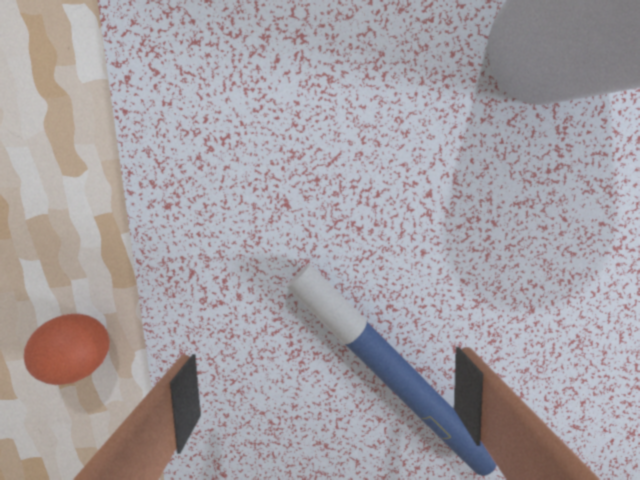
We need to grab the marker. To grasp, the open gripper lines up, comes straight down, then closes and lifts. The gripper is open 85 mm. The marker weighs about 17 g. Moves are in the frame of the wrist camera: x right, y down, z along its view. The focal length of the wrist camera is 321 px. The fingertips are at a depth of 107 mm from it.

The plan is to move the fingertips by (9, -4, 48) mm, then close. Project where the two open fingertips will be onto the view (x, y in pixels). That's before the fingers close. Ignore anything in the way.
(253, 331) and (430, 326)

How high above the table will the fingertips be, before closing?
14 mm

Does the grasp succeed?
No

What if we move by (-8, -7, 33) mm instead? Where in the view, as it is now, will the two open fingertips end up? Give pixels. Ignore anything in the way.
(209, 334) and (404, 328)

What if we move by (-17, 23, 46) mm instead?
(200, 388) and (378, 383)

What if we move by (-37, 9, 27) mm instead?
(135, 376) and (338, 371)

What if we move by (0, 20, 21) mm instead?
(218, 411) and (431, 405)

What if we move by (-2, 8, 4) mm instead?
(198, 402) and (444, 395)
